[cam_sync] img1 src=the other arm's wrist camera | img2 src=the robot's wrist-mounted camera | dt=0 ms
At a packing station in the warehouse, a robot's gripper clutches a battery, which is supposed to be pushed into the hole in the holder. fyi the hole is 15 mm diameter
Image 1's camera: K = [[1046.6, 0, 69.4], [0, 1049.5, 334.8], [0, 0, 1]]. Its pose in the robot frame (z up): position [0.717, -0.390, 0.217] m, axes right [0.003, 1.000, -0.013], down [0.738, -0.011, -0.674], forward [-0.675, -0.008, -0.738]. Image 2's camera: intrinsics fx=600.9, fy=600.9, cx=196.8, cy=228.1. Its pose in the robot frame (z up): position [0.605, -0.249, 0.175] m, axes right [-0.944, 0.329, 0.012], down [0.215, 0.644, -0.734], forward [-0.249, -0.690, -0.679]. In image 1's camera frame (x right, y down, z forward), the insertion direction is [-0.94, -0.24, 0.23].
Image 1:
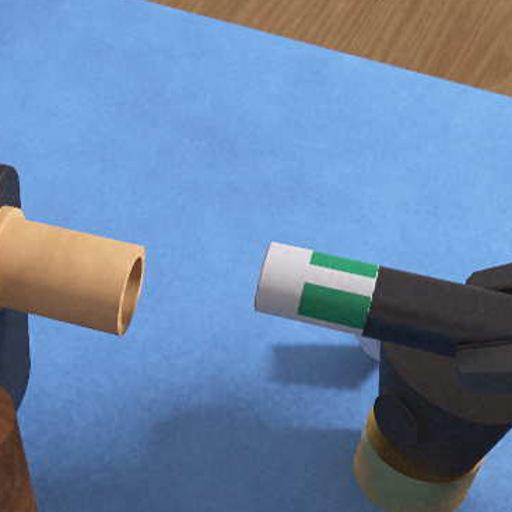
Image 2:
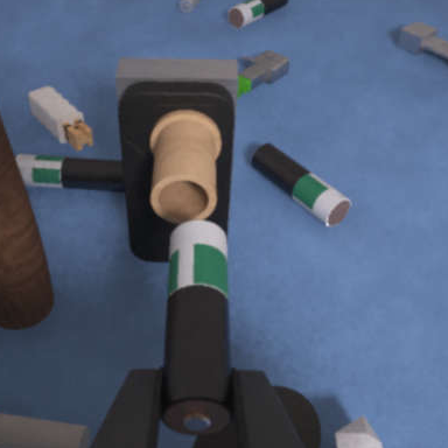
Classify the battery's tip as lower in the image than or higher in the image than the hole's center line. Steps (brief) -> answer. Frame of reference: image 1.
Tip at (262, 276), hole at (131, 291)
Gap along the axis ≈ 25.8 mm
Pushed straight in, it lands at (139, 248)
Its miss has a component of 43.8 px toward the top of the picture
Scale that way ≈ 4.82 px/mm
Offset = 43.8 / 4.82 = 9.1 mm
Answer: Higher

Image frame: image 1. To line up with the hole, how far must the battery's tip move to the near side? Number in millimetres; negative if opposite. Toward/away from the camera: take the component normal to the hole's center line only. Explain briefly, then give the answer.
Image 1: tip at (262, 276), hole at (131, 291)
Image 2: tip at (198, 240), hole at (183, 200)
Let g be the gap along the axis, d the offset away from image 1's camera, and s the offset downward in image 1
s ≈ -9.1 mm
In image 1 it looks 24.7 mm out along the axis: 0.98 g + 0.19 d = 24.7
In image 2 it looks 4.1 mm across the axis (right is positive): 0.73 d - 0.68 s = 4.1
Solving: g = 25.8 mm, d = -2.9 mm
Answer: -2.9
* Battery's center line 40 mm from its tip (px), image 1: (467, 323)
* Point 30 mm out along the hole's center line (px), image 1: (272, 325)
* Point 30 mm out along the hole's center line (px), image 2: (180, 274)
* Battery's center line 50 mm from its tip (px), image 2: (197, 418)
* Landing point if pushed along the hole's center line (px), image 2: (198, 177)
